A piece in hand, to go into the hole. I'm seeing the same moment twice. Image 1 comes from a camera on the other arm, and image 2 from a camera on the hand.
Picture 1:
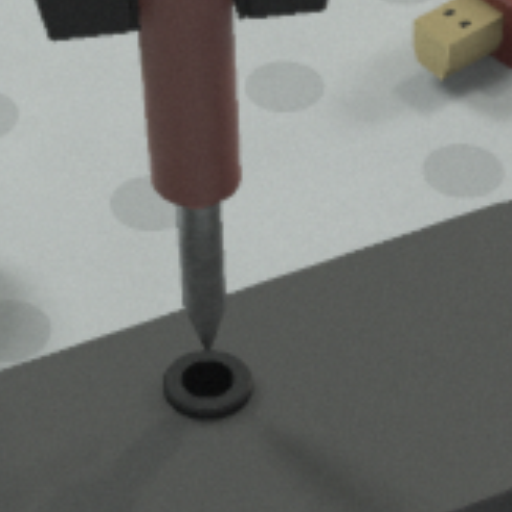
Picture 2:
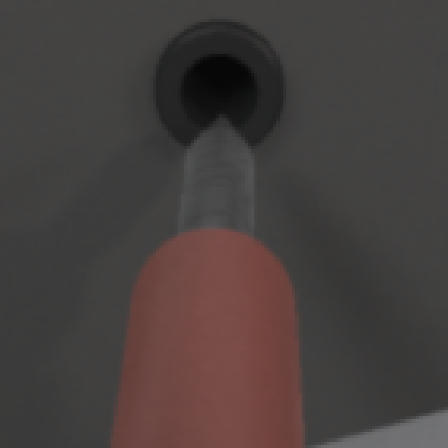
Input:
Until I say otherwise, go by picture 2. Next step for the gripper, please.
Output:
It's lined up and straight, so guide it straight in.
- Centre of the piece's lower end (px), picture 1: (207, 349)
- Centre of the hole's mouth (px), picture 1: (207, 379)
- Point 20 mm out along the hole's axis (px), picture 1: (200, 259)
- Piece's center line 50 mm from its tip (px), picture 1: (185, 13)
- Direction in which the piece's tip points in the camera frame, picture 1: [-0.05, 0.60, 0.80]
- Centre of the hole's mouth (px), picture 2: (219, 93)
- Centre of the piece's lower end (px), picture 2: (221, 120)
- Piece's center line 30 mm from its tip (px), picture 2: (212, 334)
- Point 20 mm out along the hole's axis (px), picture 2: (215, 208)
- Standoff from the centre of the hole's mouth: 5.2 mm
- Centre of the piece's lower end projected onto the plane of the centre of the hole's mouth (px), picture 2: (222, 94)
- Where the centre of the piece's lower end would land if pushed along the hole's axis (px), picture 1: (209, 379)
